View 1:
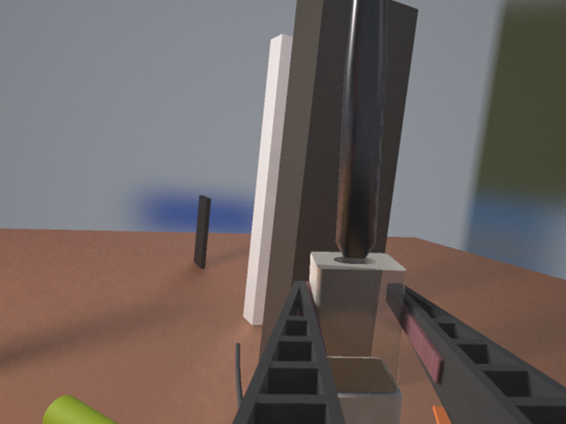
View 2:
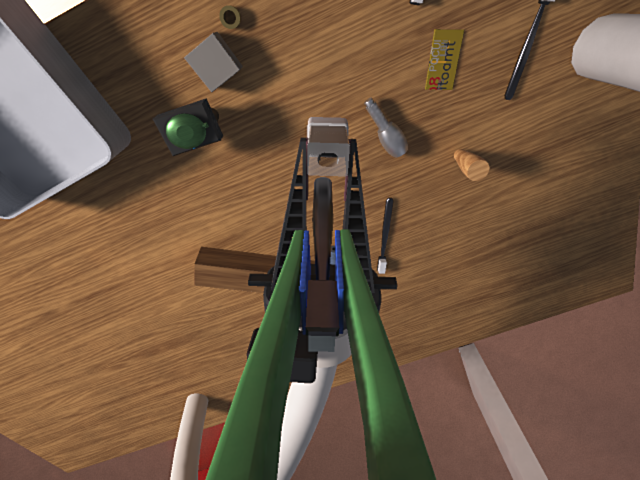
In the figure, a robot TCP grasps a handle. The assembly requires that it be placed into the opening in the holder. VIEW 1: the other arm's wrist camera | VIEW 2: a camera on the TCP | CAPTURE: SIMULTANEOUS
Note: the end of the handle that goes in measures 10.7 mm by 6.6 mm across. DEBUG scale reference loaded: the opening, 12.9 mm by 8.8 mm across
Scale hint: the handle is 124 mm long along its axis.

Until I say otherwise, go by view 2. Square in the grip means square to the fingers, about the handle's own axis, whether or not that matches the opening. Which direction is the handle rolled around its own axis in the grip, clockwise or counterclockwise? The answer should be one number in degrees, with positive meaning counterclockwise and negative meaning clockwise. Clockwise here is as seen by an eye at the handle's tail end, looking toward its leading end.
-3
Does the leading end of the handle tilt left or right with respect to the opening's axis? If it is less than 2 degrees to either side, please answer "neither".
neither
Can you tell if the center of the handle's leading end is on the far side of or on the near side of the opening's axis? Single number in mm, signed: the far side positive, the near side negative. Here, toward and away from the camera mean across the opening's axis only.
11.4
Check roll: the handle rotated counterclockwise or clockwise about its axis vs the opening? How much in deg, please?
0 degrees
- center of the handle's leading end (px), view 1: [354, 256]
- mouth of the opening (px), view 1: [355, 260]
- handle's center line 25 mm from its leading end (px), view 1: [360, 163]
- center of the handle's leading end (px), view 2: [323, 180]
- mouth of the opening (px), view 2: [328, 159]
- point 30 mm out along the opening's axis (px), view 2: [328, 180]
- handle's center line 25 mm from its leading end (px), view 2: [322, 198]
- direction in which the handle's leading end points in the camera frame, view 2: [0.01, -0.54, 0.84]
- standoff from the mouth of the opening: 3.9 mm
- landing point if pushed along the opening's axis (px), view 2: [323, 177]
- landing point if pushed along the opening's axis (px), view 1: [353, 270]
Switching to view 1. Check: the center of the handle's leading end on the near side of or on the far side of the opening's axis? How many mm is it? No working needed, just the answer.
near side, 11.9 mm
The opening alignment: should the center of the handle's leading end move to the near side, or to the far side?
far side
